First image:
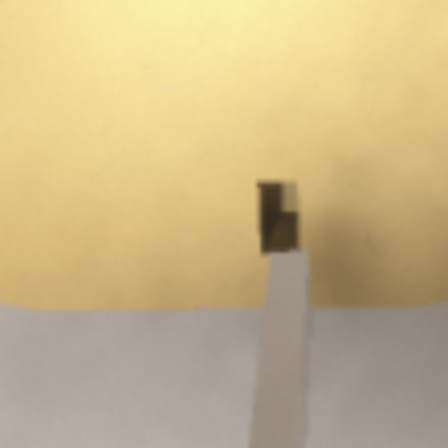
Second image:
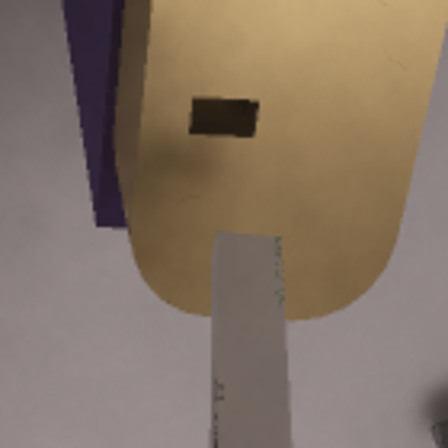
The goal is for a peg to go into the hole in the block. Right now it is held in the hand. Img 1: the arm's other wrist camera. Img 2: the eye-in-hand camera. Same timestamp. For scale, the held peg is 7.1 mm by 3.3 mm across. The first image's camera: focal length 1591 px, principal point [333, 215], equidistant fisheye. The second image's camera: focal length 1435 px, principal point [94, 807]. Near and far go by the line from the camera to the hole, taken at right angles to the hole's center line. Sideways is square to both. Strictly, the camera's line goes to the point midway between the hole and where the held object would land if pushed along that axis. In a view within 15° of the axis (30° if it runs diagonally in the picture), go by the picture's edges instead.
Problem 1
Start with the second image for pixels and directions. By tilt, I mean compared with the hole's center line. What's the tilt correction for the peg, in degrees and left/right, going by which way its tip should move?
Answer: 8° left
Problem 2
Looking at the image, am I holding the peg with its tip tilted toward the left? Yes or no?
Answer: No
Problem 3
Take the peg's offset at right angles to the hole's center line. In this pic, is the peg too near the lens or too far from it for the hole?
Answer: Too far
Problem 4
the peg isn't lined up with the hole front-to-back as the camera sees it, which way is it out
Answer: back, away from the camera
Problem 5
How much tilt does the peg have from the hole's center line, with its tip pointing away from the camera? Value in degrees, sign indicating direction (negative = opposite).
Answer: -1
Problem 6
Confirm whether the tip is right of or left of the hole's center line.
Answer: left
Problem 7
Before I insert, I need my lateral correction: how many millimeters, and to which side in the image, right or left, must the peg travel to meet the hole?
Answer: 2.2 mm, right
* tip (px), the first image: [291, 287]
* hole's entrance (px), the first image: [279, 217]
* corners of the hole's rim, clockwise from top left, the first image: [257, 180], [297, 180], [300, 254], [260, 254]
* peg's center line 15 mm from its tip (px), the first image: [285, 357]
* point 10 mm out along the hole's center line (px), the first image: [266, 240]
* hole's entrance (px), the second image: [224, 117]
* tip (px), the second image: [246, 247]
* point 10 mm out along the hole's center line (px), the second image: [235, 149]
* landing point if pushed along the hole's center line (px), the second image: [216, 153]
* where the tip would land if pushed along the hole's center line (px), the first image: [319, 220]
